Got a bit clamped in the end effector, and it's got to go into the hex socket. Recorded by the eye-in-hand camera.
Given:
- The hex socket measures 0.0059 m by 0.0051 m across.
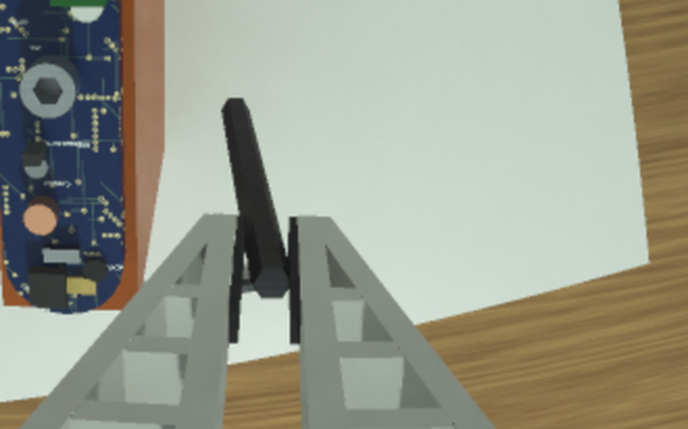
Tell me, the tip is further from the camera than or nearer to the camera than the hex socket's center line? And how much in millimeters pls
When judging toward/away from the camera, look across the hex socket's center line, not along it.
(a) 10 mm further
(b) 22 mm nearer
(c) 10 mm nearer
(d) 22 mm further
c
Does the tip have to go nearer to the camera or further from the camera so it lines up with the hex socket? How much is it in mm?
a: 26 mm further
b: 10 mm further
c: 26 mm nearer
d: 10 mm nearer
b
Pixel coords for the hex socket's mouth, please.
(47, 91)
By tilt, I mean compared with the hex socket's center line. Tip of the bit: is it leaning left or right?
Left.
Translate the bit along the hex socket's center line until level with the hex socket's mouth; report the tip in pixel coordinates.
(234, 89)
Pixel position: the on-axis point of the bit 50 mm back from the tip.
(258, 219)
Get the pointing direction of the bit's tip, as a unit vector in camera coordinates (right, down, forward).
[-0.08, -0.16, 0.98]
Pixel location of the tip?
(235, 109)
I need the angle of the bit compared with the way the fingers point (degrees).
6°
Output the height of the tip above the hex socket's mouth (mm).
13 mm
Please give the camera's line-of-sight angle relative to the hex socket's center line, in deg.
19°
